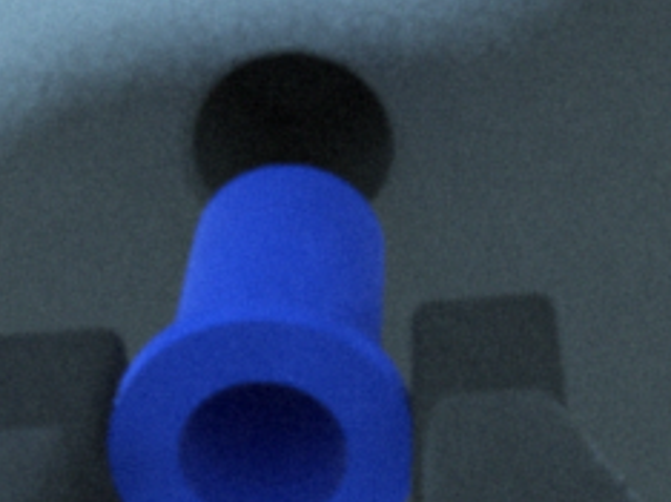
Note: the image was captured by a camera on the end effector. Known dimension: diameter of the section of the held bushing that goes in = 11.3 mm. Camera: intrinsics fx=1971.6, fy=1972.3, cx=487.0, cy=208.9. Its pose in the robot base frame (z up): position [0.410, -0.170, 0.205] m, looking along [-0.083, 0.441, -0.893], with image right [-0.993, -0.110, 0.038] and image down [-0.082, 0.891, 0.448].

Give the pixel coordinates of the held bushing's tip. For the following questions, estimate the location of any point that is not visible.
x=290, y=251
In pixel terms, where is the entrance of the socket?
x=292, y=150
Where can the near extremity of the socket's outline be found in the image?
x=303, y=57
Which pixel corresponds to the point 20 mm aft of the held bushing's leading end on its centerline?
x=266, y=430
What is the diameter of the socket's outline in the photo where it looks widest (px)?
203 px
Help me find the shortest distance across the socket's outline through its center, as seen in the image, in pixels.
182 px
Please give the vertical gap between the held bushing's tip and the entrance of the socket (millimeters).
6.9 mm
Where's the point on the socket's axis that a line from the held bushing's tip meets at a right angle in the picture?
x=286, y=199
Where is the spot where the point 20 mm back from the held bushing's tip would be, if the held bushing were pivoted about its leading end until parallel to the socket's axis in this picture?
x=269, y=436
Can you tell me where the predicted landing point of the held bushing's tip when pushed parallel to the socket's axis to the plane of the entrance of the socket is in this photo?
x=295, y=200
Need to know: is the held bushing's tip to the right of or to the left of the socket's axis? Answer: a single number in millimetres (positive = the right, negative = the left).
0.5
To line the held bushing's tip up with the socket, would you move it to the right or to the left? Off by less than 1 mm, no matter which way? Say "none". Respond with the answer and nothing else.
none
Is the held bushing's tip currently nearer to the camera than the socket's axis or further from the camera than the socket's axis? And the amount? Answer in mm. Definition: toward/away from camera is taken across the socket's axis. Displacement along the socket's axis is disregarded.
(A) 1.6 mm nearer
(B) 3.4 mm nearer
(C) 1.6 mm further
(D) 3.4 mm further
D
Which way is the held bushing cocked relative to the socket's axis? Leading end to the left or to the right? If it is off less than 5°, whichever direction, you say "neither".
neither
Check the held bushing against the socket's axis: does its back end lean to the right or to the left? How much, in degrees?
left, 1°
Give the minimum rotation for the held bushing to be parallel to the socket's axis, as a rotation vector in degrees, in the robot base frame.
[-1, -1, 0]
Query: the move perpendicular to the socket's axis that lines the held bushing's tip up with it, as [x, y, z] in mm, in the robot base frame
[0.4, -3.5, 0.0]
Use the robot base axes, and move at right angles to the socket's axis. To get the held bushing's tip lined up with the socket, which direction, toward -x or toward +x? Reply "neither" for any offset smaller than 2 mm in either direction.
neither
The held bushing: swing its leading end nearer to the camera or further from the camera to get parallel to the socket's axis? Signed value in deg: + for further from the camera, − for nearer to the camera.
-1
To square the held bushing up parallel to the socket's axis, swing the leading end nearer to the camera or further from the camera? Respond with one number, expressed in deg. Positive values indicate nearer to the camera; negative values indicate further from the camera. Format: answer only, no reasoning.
1
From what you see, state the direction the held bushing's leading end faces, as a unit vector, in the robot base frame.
[-0.01, 0.02, -1.00]
